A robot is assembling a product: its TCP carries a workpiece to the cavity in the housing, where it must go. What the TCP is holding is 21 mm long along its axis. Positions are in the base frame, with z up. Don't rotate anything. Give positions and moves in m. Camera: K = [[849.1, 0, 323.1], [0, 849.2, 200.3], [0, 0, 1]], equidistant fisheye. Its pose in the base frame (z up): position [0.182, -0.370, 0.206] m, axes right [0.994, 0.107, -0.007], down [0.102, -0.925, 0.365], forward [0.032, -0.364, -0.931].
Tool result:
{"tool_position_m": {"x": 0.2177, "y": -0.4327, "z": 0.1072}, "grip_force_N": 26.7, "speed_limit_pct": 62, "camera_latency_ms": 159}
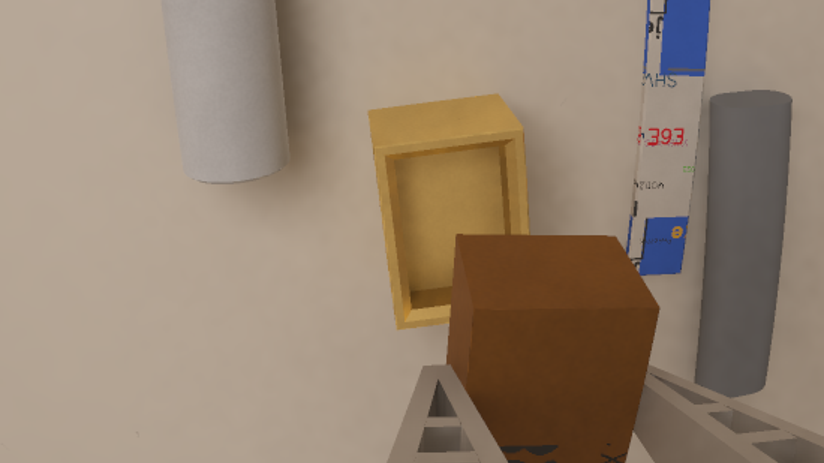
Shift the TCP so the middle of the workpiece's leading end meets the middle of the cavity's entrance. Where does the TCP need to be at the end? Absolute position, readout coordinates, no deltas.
{"x": 0.2194, "y": -0.4449, "z": 0.0379}

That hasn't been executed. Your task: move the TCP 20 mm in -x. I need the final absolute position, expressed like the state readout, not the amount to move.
{"x": 0.1977, "y": -0.4327, "z": 0.1072}
